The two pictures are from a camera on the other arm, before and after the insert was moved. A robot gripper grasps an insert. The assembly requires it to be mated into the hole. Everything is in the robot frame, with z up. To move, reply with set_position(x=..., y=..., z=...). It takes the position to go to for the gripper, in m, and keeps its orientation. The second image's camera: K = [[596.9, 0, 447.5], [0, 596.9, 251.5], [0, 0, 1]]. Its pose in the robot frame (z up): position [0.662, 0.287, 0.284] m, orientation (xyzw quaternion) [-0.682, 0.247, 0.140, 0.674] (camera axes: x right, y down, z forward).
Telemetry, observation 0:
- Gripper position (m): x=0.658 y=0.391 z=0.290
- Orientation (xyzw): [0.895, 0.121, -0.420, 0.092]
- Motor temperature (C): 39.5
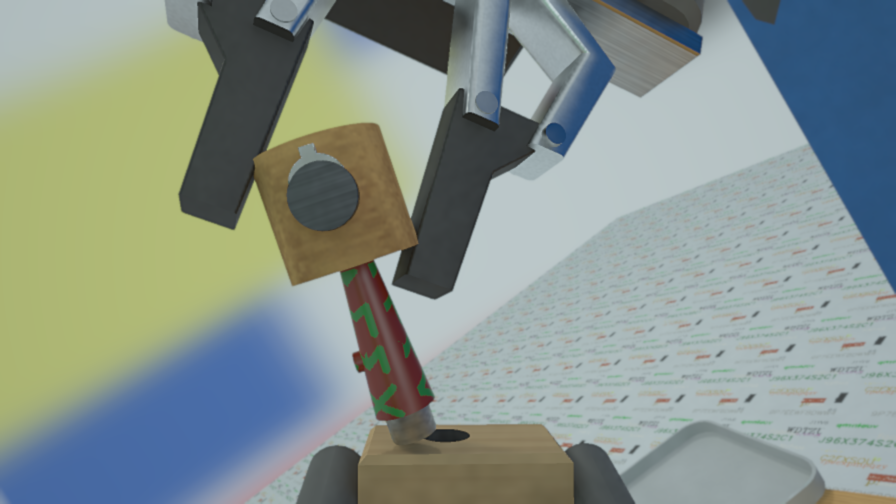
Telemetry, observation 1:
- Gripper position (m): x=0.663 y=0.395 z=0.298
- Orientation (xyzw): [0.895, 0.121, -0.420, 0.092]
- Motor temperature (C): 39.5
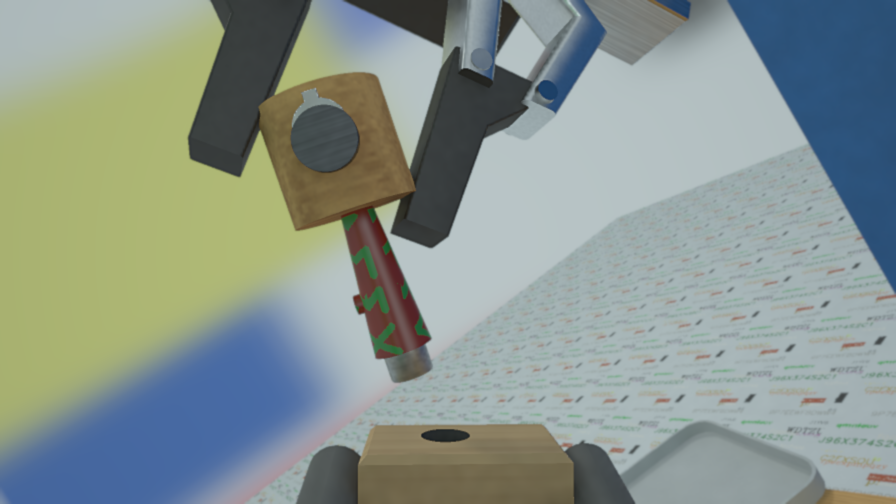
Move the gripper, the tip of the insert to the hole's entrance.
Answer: set_position(x=0.662, y=0.396, z=0.285)
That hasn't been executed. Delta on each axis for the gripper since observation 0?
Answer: x=0.005 y=0.004 z=0.008
